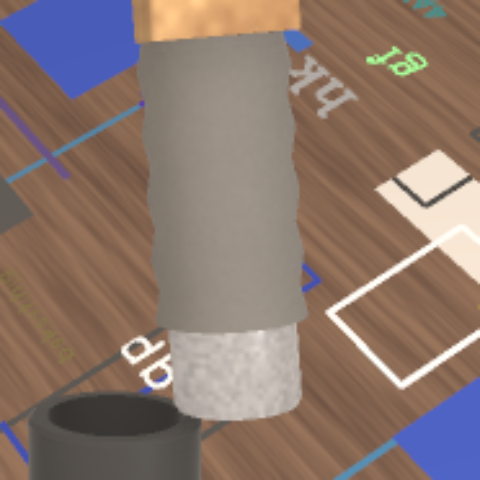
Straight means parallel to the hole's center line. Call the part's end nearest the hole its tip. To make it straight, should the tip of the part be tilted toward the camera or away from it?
The tip should be tilted 2° away from the camera.
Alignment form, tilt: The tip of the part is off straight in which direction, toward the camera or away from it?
The tip is off straight by 2° toward the camera.
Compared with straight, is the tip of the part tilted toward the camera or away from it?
The tip is tilted 2° toward the camera.
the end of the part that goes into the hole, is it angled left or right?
right
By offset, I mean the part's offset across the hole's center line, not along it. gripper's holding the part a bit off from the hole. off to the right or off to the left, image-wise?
to the right
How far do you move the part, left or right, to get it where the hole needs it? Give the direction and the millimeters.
11.3 mm left
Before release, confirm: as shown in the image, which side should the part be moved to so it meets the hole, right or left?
Left
